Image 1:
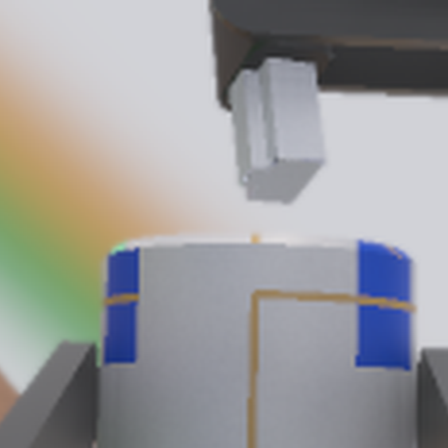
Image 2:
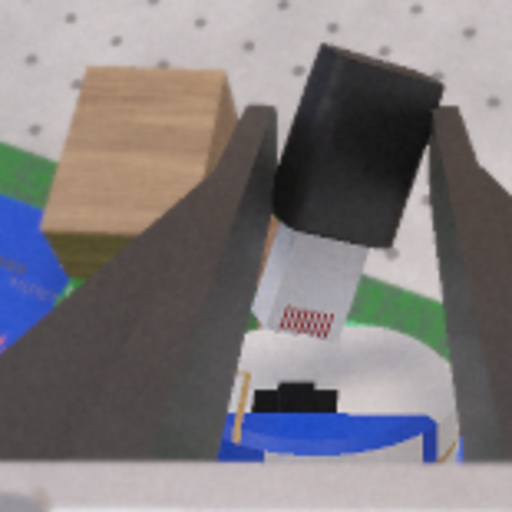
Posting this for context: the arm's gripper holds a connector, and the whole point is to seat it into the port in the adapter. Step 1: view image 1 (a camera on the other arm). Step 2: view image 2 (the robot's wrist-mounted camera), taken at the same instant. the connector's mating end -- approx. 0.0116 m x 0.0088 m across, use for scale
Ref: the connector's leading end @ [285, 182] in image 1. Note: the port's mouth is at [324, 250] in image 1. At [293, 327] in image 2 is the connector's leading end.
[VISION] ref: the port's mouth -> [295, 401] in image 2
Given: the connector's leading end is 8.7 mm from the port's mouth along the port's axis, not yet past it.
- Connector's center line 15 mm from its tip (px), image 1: [274, 83]
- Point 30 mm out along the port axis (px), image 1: [327, 21]
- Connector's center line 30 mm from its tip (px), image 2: [361, 129]
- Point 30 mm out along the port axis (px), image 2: [294, 195]
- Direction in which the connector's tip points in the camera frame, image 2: [-0.32, 0.95, 0.03]
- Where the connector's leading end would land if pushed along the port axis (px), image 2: [294, 384]
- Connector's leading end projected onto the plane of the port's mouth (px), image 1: [284, 249]

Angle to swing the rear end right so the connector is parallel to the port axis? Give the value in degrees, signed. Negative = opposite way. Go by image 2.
-19

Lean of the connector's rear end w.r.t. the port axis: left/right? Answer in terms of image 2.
Right

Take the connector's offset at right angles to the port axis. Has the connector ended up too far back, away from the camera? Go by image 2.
Yes

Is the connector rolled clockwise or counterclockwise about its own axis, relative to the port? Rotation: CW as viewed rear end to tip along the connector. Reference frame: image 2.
Counterclockwise

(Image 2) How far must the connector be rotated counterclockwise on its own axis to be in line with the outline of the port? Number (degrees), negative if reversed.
-22

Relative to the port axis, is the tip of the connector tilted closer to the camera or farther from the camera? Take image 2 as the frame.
Closer

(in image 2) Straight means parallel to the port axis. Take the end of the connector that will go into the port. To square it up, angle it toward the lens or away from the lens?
Away from the lens
